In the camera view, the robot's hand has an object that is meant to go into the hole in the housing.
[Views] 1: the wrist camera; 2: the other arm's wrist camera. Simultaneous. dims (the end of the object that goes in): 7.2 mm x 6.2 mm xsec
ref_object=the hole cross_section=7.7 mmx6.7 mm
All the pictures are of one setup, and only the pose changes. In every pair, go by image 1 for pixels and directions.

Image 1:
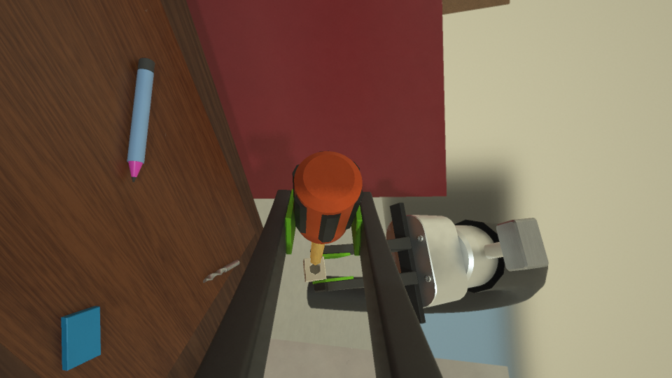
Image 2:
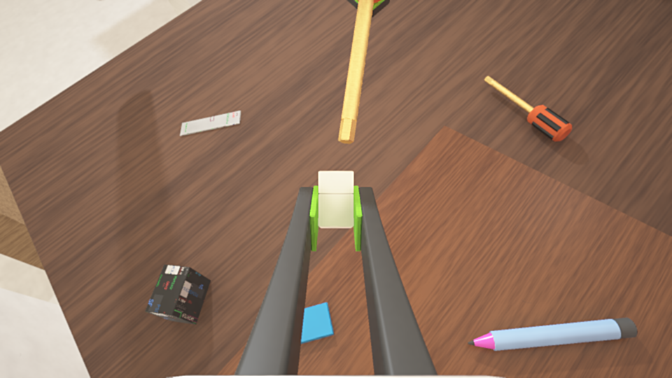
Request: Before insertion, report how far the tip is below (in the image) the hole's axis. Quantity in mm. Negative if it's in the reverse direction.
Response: -4
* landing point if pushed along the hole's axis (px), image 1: [314, 261]
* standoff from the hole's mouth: 15 mm

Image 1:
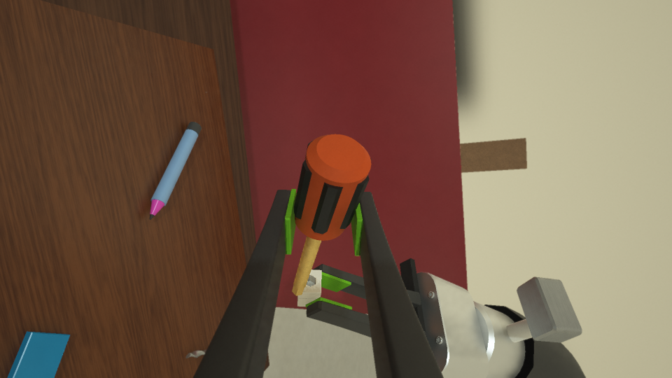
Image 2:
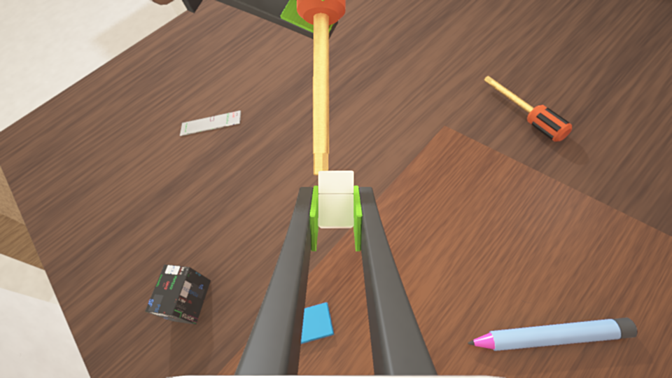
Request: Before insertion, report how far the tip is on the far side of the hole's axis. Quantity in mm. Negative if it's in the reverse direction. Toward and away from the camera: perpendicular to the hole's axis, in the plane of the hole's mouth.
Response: -7
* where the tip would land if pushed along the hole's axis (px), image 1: [297, 291]
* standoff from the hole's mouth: 1 mm

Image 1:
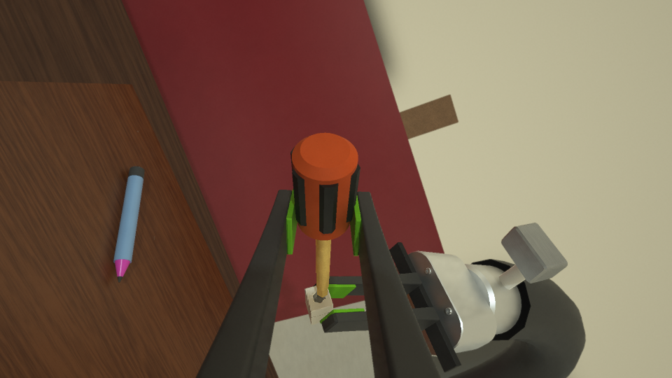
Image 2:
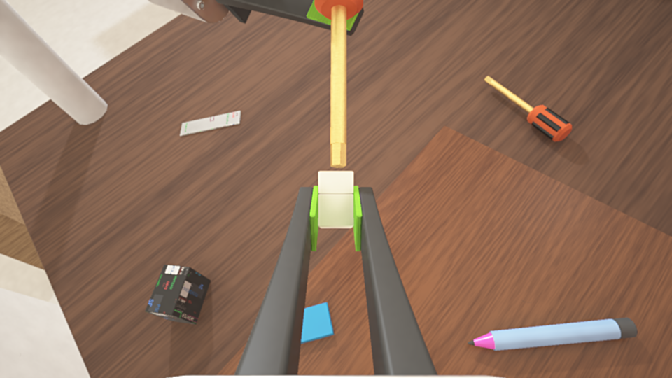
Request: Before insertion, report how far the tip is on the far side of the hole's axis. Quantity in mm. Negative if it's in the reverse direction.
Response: 2
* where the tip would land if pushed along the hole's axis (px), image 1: [322, 294]
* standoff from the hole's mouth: 3 mm

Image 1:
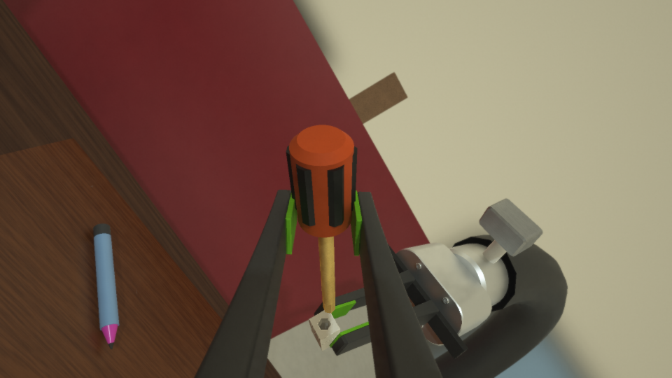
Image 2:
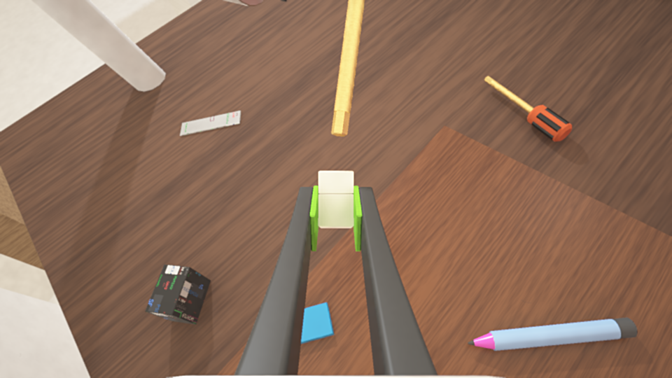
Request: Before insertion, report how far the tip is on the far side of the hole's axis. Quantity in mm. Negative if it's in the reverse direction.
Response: 3
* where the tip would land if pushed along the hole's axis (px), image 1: [330, 317]
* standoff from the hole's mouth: 17 mm

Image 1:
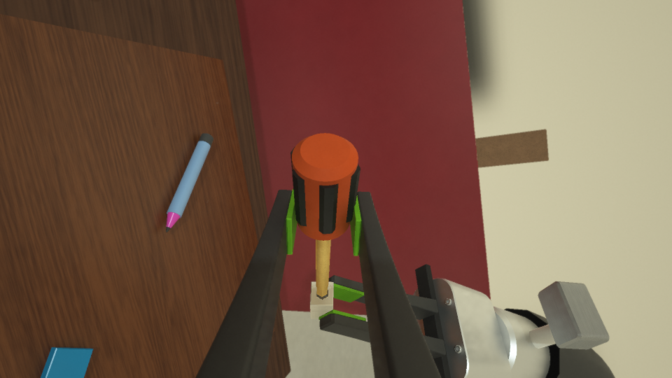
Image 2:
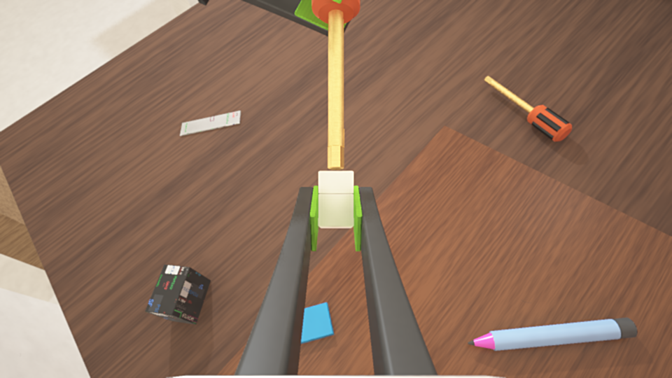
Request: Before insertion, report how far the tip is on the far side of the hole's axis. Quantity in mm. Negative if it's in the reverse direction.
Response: 0
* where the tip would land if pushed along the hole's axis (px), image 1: [322, 293]
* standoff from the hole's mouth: 2 mm

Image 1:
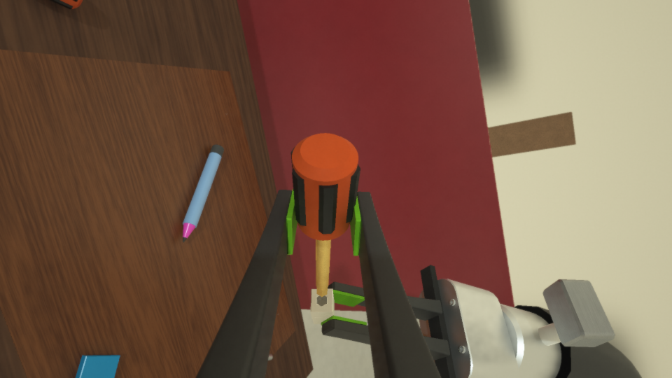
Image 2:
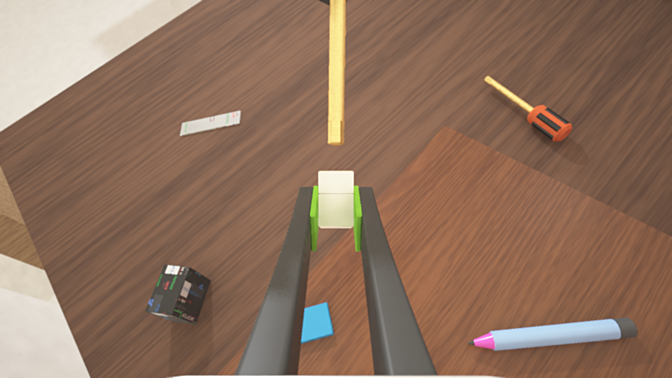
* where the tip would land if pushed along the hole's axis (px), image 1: [323, 299]
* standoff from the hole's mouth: 13 mm
